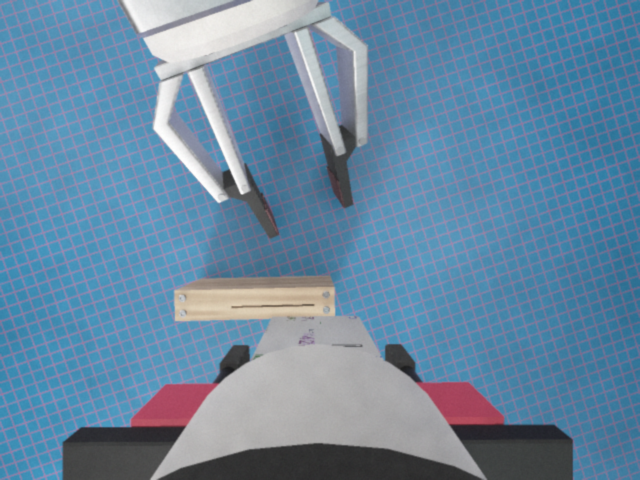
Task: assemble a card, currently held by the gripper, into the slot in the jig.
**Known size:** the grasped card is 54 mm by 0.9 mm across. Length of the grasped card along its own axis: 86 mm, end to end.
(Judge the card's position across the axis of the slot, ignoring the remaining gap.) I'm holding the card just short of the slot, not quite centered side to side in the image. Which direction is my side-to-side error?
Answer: Rightward.
